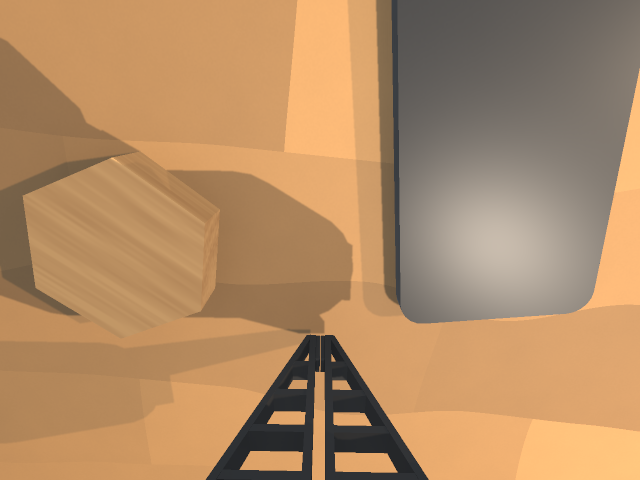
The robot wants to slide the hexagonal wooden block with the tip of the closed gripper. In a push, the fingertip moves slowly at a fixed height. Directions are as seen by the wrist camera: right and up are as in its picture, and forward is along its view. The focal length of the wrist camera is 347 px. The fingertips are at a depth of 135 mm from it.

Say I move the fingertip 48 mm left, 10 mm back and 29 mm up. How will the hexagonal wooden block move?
It slides along with almost no turn.
